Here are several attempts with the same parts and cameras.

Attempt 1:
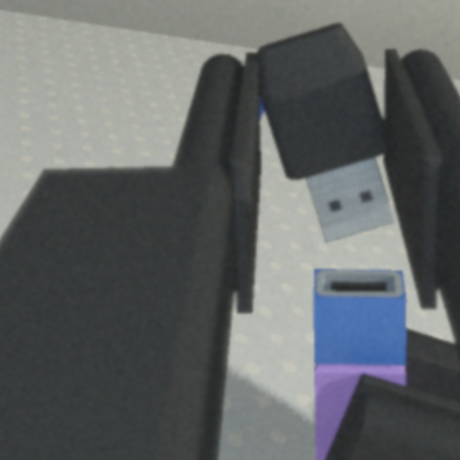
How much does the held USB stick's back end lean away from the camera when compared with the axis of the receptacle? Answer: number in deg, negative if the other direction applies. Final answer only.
8
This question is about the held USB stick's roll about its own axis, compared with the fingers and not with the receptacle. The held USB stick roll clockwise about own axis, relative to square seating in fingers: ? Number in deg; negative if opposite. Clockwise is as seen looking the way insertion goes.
1
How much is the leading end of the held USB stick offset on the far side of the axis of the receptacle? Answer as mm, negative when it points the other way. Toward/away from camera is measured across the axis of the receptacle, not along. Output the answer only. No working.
0.0
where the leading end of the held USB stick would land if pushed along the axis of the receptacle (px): (359, 283)

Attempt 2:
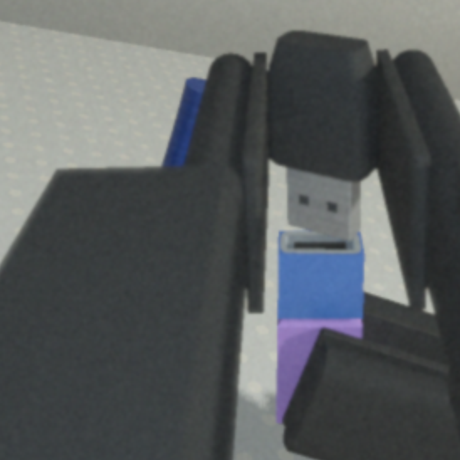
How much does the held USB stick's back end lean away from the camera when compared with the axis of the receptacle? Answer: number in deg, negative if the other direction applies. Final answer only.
-1
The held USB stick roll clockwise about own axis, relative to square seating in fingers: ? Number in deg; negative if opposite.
28
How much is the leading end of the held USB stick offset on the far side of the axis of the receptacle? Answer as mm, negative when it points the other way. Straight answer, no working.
-7.1
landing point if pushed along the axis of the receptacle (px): (323, 264)

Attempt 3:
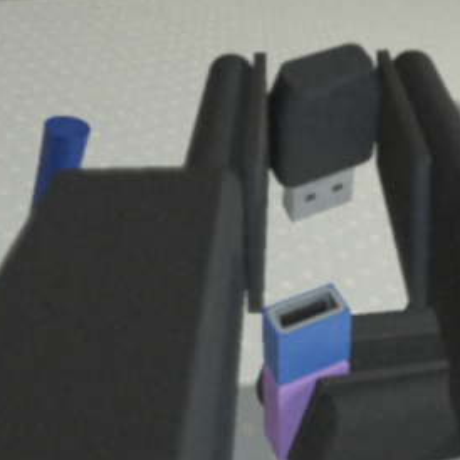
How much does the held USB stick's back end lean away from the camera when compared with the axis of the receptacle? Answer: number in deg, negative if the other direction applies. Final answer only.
-12
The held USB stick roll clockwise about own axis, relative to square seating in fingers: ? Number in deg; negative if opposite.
-24
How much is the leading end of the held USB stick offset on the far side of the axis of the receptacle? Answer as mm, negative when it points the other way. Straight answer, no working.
0.5
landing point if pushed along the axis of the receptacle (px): (314, 307)

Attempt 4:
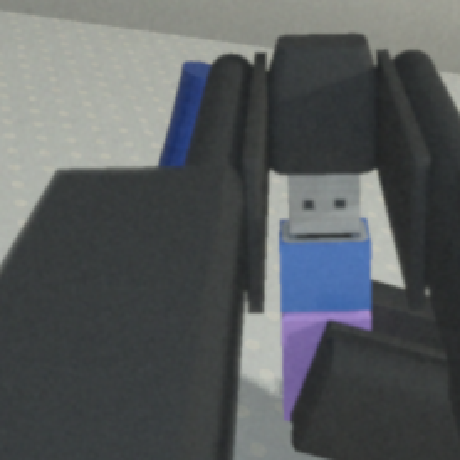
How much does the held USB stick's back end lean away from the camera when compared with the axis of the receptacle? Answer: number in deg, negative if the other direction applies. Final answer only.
0
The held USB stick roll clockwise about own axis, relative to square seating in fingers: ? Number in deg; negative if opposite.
0
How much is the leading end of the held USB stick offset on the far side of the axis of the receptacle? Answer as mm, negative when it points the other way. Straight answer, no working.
0.0
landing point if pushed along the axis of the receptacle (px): (324, 230)

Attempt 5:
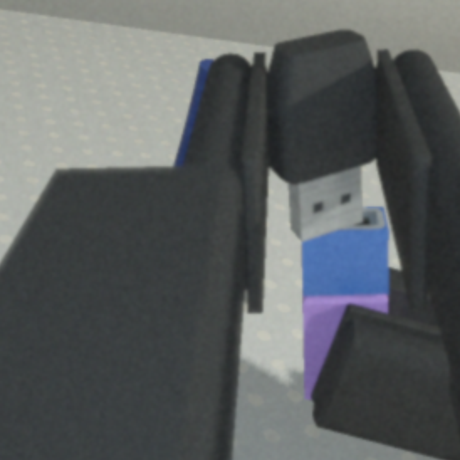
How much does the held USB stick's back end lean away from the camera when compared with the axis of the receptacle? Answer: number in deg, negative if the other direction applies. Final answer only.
-2
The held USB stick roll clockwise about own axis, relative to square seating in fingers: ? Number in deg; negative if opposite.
-26
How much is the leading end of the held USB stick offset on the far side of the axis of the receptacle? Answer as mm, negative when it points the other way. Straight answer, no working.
-6.7
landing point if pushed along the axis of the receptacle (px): (326, 239)

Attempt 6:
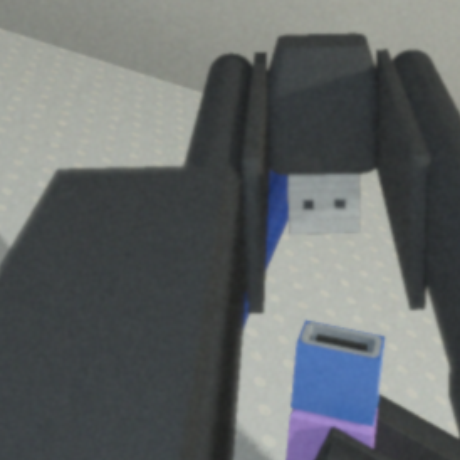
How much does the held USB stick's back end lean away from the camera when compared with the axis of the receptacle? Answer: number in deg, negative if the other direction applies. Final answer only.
-7
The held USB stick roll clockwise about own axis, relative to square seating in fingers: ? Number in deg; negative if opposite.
0
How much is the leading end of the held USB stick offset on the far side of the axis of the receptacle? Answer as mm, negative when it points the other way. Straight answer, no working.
-7.6
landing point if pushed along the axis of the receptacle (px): (311, 360)
